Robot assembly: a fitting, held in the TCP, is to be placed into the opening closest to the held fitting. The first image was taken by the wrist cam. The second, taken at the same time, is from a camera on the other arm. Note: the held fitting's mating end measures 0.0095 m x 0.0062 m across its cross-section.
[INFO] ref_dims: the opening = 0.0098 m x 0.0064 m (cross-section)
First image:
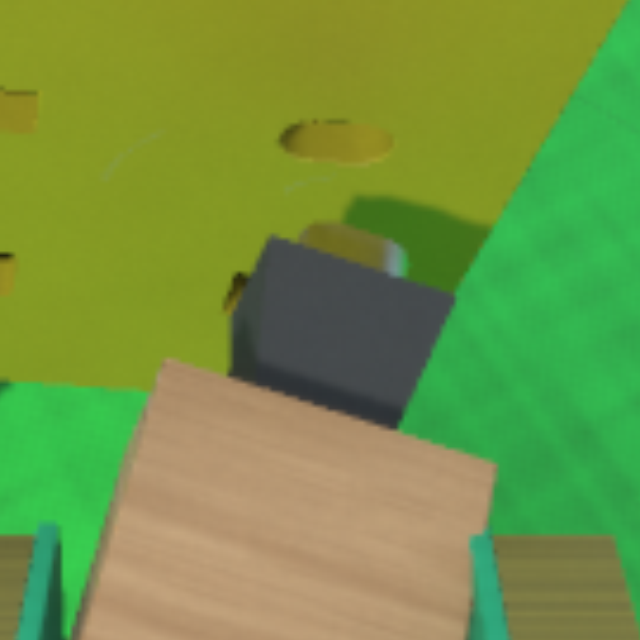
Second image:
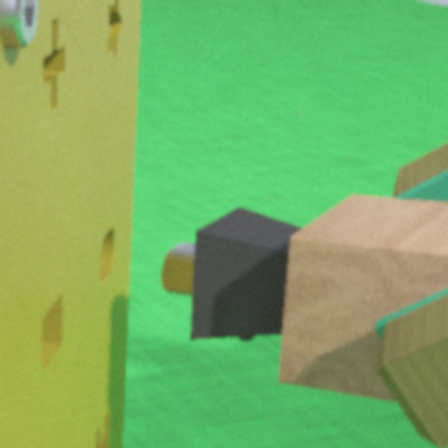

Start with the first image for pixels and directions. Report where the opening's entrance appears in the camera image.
(336, 143)
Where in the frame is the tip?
(354, 247)
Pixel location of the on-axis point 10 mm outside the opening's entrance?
(338, 248)
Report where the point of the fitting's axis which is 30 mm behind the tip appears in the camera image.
(273, 584)
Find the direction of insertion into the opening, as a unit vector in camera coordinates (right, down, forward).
[-0.01, -0.86, 0.51]
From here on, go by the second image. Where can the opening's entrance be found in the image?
(107, 255)
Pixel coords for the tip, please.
(174, 267)
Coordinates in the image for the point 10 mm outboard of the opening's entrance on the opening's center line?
(180, 260)
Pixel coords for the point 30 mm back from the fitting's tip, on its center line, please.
(400, 295)
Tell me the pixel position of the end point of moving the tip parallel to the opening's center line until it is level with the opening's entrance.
(109, 262)
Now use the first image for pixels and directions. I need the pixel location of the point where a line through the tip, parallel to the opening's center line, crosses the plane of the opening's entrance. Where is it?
(352, 154)
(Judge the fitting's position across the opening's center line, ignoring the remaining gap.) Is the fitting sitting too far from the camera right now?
Yes
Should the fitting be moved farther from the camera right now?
No
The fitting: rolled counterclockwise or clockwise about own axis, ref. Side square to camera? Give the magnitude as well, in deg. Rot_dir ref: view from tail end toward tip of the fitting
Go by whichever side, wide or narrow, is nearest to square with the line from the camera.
Clockwise, 8.3 degrees
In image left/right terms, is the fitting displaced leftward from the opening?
No
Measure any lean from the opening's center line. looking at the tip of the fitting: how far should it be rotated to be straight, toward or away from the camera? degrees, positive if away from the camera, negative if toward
-4.7°
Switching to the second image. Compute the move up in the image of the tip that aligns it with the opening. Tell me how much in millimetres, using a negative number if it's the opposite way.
0.9
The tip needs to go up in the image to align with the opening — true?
Yes
